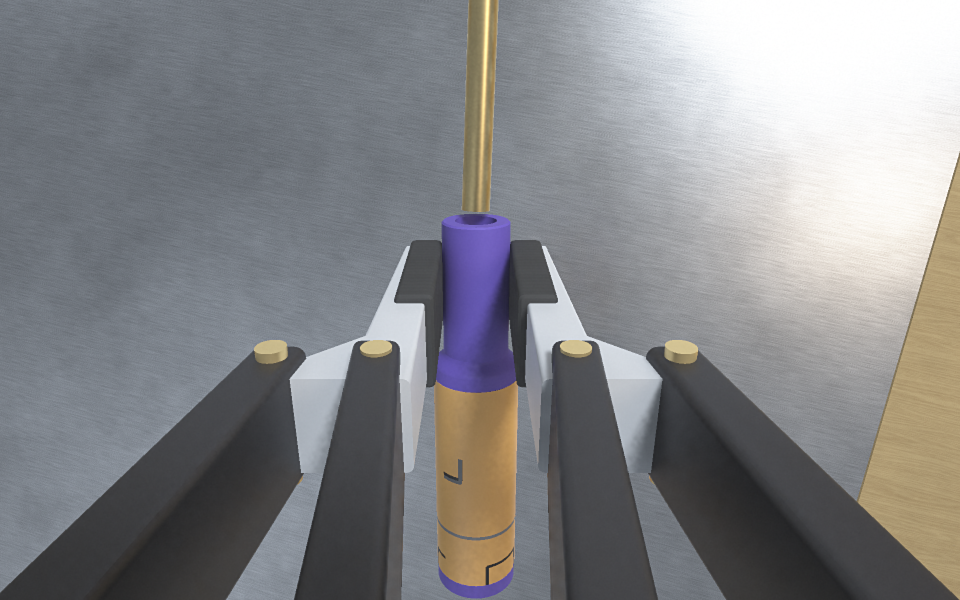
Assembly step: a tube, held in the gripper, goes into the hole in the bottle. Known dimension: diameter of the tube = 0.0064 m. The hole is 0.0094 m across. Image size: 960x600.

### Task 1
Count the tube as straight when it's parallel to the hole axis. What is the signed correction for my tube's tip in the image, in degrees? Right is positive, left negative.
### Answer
2.1°
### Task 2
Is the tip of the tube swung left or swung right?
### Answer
It's swung left.
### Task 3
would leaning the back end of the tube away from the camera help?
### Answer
no
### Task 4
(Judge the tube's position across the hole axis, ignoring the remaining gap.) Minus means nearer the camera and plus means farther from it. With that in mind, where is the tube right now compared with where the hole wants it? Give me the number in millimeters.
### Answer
+3.2 mm
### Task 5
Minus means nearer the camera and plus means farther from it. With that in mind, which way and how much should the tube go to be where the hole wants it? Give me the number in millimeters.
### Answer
-3.2 mm
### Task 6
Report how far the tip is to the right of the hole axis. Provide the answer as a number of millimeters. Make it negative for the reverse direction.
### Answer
-0.1
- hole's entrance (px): (476, 220)
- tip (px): (475, 210)
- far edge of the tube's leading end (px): (475, 208)
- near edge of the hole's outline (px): (476, 225)
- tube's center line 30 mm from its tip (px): (480, 70)
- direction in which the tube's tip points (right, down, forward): [-0.04, 0.97, 0.24]
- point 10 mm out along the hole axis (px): (476, 175)
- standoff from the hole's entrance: 1.7 mm
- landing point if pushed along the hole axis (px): (475, 217)
